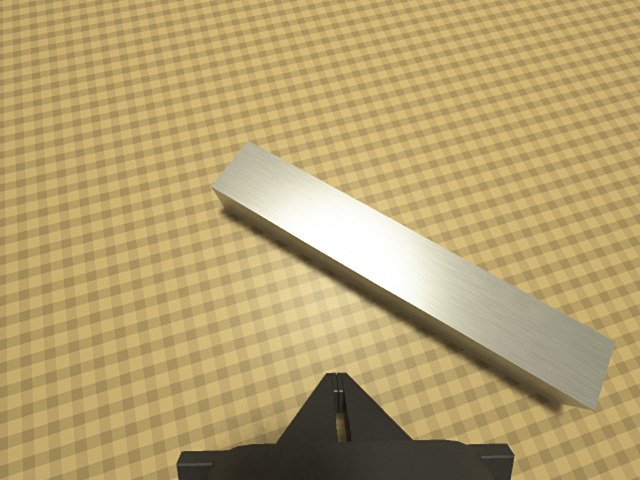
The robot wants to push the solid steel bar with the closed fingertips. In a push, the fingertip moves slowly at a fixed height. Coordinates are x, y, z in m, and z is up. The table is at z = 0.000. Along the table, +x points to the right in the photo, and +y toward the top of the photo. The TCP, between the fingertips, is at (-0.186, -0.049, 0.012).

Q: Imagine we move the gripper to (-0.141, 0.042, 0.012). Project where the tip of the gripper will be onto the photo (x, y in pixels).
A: (408, 219)

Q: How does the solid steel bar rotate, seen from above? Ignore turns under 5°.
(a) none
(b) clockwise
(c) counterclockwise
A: b

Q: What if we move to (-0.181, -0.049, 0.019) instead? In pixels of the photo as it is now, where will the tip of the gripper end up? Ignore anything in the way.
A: (346, 384)

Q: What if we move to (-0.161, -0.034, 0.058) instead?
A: (404, 352)

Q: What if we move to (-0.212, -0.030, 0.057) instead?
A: (276, 343)

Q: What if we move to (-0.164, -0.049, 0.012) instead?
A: (378, 382)

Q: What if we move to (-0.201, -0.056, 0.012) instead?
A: (305, 399)

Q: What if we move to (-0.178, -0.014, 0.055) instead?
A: (358, 302)

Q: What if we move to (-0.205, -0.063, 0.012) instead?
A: (296, 415)
